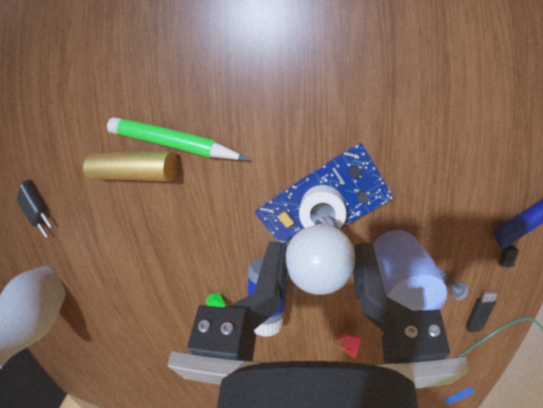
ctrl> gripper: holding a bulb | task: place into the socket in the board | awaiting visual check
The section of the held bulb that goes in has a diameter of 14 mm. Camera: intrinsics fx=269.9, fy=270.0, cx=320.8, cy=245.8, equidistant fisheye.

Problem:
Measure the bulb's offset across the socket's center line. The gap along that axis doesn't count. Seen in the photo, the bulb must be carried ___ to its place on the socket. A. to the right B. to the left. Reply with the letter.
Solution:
B
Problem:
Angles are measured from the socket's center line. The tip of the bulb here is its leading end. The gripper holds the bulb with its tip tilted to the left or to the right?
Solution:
The tip is tilted to the right.
